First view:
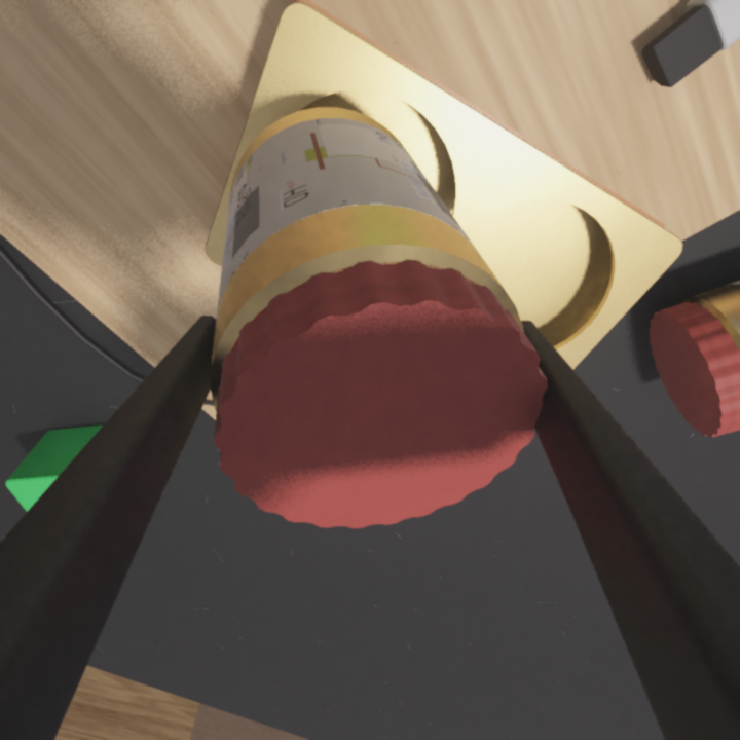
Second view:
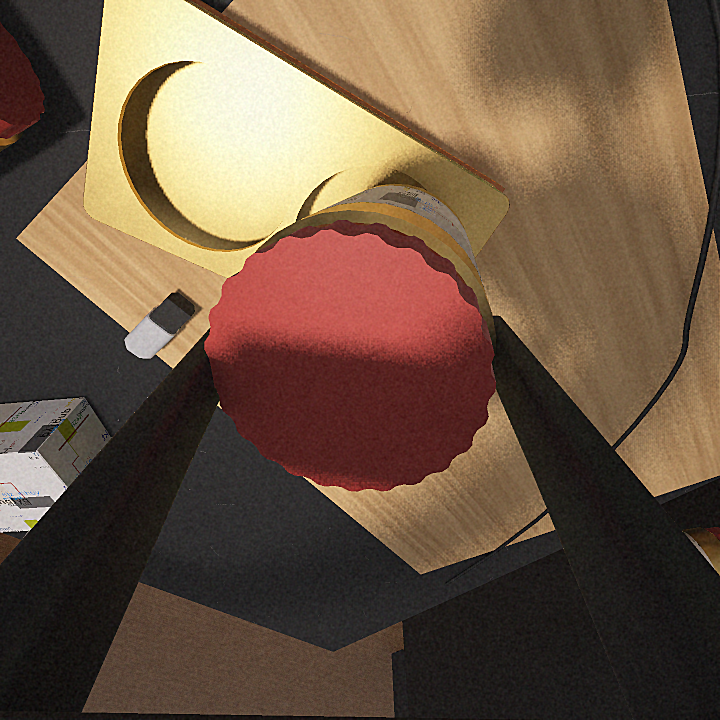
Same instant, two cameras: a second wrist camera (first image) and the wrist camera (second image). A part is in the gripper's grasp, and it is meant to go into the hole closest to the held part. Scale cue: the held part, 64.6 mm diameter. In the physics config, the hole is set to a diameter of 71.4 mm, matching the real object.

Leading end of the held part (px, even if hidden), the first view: (327,210)
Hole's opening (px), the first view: (359,201)
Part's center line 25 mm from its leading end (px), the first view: (336,245)
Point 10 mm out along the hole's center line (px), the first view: (358,209)
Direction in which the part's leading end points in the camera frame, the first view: [-0.16, -0.67, 0.73]
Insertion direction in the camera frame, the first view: [0.01, -0.57, 0.82]
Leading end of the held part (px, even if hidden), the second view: (394,264)
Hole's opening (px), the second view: (369,250)
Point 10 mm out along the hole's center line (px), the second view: (369,257)
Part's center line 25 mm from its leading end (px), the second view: (387,280)
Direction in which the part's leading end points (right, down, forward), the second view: [0.18, -0.45, 0.87]
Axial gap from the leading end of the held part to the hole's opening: 15 mm
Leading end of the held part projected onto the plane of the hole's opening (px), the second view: (392,252)
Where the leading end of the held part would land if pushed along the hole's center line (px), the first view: (330,198)

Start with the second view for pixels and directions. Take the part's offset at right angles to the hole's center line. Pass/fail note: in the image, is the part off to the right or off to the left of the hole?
Off to the right

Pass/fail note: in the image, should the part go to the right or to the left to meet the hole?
To the left

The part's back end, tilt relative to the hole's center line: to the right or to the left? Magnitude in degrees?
9 deg left

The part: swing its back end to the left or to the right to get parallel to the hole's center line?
Right

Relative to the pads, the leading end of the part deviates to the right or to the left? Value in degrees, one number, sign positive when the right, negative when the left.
+10

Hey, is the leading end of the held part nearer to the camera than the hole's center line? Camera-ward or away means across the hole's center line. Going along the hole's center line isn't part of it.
No

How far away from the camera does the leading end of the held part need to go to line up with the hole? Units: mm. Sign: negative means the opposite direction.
-2

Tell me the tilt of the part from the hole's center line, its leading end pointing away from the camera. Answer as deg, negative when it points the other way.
+9

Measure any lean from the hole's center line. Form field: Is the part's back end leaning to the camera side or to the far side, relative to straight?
The back end leans 9° to the camera side.
